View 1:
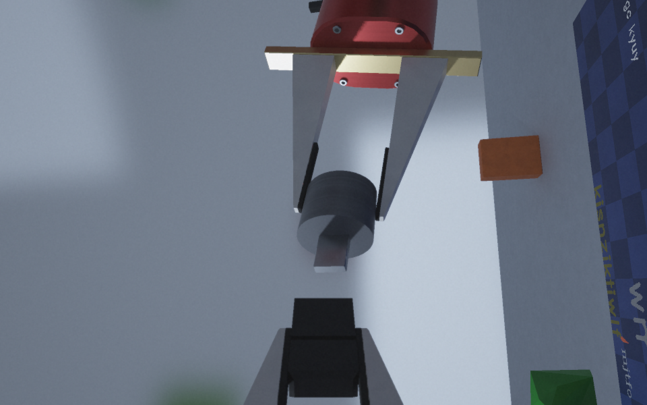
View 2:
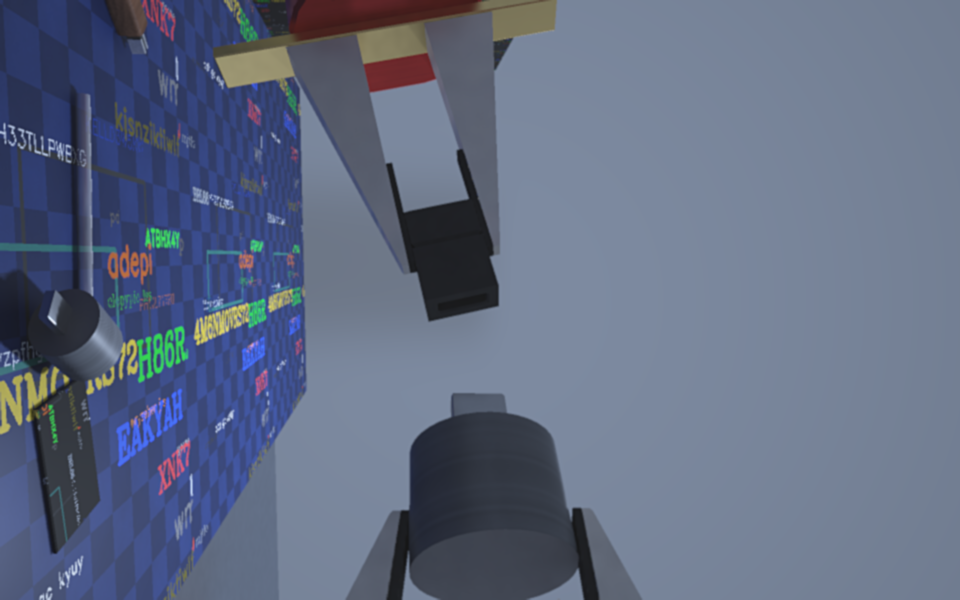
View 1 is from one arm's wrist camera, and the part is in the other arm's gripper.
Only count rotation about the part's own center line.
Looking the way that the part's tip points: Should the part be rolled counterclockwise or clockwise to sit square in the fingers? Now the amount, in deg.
8° counterclockwise

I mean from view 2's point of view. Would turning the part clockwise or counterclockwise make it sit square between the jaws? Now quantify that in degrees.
8° counterclockwise
